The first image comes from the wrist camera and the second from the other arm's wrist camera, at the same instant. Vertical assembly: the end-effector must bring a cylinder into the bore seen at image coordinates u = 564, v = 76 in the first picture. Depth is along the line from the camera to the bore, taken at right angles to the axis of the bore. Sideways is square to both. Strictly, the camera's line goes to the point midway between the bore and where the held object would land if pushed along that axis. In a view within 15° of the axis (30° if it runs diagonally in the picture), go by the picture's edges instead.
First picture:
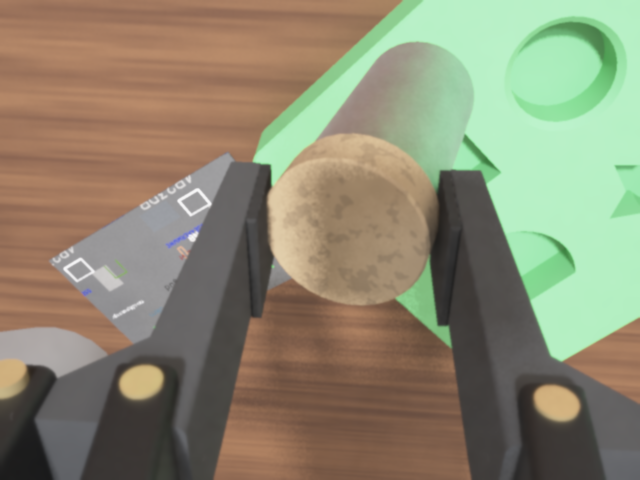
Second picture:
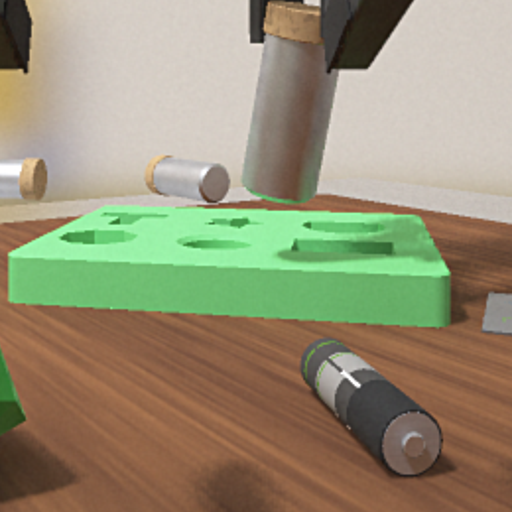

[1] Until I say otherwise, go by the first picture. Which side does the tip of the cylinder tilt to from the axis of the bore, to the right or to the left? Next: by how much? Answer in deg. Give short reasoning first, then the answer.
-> Tip at [419, 93]
50 mm back along its center line: [368, 188]
If it were straight, that would be at [435, 192]
The difference has a component of 58.4 px to the left
At about 5.24 px/mm, that's 58.4 / 5.24 = 11.1 mm
Its rear end leans asin(11.1 / 50) = 13° that way, so its tip points to the right
Answer: 13 degrees right
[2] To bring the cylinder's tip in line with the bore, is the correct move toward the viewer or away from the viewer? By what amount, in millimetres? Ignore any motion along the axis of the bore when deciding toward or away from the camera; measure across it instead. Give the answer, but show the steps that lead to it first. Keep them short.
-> The first picture: tip at [419, 93], bore at [564, 76]
The second picture: tip at [277, 191], bore at [216, 241]
Let g be the gap along the axis, d the offset away from the first picture's camera, and s the offset to the right in the first picture
s ≈ -35.2 mm
In the first picture it looks -16.5 mm out along the axis: 0.42 g + 0.89 d + 0.18 s = -16.5
In the second picture it looks 17.9 mm out along the axis: 0.98 g + 0.17 d + 0.08 s = 17.9
Solving: g = 25.2 mm, d = -23.3 mm
Answer: 23.3 mm away
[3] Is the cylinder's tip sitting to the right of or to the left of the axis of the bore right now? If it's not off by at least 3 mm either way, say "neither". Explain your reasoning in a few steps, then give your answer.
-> Tip at [419, 93], bore at [564, 76]
Gap along the axis ≈ 25.0 mm
Pushed straight in, it lands at [414, 60]
Its miss has a component of 132.8 px to the left
Scale that way ≈ 3.78 px/mm
Offset = 132.8 / 3.78 = 35.1 mm
Answer: Left
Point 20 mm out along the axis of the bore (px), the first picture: [583, 103]
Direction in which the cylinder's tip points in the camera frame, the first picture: [0.31, -0.53, 0.79]
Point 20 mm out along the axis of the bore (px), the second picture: [216, 192]
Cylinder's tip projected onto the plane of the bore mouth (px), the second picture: [277, 260]
